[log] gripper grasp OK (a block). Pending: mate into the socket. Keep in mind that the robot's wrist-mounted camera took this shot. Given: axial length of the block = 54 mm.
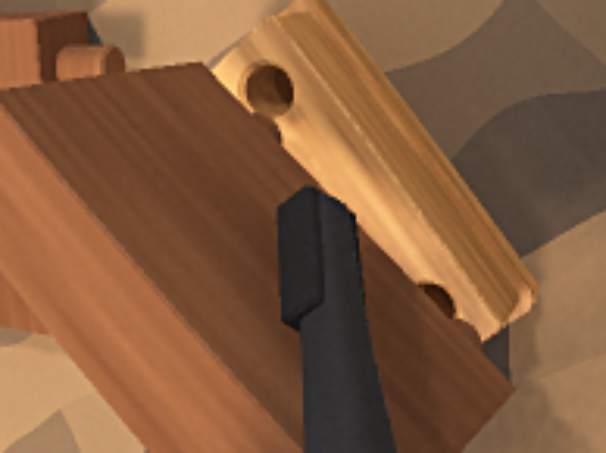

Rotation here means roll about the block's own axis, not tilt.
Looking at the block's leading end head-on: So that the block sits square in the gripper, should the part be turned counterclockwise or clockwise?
counterclockwise
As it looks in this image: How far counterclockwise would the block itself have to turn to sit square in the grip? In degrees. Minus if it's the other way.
-11.4
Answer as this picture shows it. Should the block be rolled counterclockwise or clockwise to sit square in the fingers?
clockwise
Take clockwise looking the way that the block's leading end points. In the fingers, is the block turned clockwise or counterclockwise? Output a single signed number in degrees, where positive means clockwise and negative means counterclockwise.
-11.4
